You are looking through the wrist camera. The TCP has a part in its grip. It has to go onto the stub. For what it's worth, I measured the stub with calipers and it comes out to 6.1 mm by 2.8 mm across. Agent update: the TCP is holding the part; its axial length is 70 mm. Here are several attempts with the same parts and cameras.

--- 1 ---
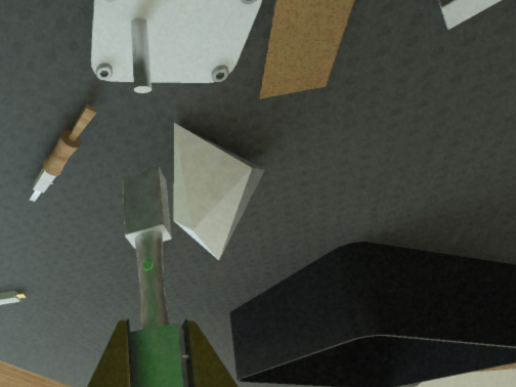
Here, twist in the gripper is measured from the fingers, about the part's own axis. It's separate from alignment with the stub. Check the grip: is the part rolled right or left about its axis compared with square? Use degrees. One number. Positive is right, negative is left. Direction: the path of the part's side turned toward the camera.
-29
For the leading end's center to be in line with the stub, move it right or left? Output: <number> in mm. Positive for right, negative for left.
1.1
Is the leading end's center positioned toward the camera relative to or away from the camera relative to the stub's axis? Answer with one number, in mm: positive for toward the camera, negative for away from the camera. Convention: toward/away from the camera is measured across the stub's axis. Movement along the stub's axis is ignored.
1.1
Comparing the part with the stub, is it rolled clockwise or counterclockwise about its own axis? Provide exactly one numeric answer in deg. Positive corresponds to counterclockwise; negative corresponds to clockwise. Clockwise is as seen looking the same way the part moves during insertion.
29
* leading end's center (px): (144, 179)

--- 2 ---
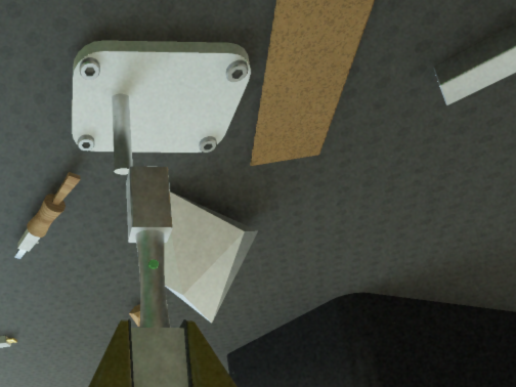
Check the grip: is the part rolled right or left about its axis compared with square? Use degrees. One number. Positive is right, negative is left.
0
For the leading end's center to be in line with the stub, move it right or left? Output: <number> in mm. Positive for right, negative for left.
-7.2
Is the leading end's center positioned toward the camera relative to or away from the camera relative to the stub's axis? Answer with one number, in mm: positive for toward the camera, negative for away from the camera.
1.9
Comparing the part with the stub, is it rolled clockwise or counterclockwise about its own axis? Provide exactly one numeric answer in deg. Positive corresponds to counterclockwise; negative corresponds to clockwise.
0
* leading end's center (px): (146, 175)

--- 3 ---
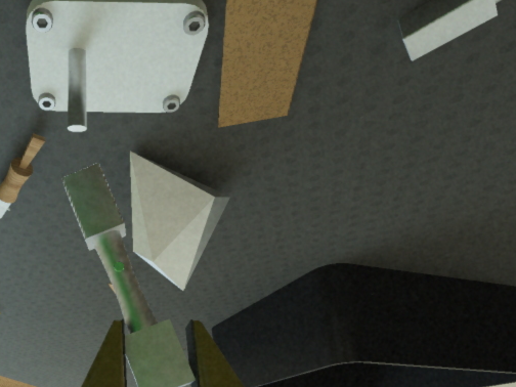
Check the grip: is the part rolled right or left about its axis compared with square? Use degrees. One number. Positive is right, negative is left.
-10
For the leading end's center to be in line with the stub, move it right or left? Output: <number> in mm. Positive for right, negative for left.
-1.5
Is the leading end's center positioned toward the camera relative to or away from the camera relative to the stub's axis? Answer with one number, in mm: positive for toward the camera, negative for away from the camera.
-0.4
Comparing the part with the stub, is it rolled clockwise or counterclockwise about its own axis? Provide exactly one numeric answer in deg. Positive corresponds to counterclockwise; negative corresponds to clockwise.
10
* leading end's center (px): (81, 177)

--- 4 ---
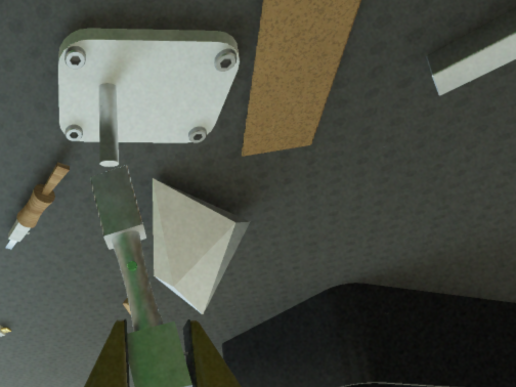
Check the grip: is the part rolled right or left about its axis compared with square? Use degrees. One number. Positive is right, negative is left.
-16
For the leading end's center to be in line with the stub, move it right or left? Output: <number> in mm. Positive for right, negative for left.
-0.2
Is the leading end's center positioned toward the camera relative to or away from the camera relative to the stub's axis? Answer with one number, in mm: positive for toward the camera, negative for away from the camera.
0.0
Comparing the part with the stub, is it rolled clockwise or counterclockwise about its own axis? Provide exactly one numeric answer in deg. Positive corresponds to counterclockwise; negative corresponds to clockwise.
16
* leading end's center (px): (110, 178)

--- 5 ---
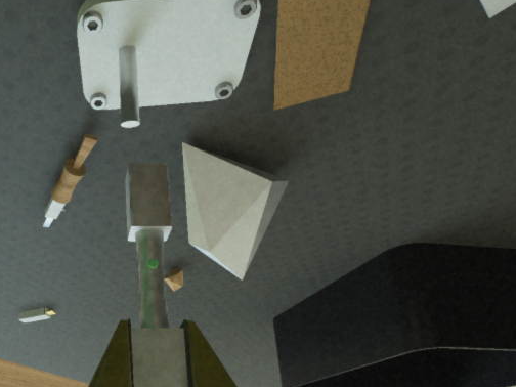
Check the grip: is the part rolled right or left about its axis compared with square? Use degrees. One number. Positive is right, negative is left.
0
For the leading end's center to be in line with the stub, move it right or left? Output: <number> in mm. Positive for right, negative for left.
-4.2
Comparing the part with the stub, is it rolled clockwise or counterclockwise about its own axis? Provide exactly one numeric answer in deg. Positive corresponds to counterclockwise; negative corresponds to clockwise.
-7
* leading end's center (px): (145, 172)

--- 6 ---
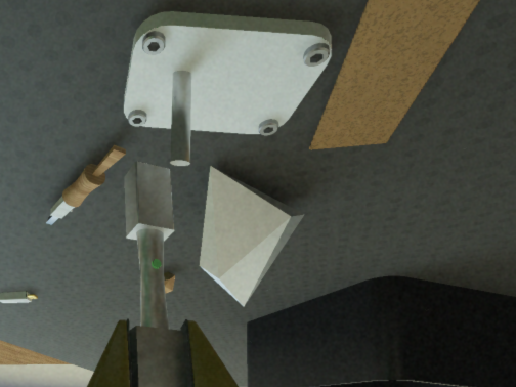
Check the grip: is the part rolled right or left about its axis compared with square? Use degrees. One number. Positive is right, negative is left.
17
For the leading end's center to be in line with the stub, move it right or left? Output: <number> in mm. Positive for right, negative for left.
10.0
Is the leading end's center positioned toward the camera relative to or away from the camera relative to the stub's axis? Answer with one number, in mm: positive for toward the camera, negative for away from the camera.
-2.4
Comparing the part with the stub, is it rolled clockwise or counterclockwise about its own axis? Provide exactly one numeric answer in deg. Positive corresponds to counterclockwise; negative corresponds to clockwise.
-17
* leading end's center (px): (146, 173)
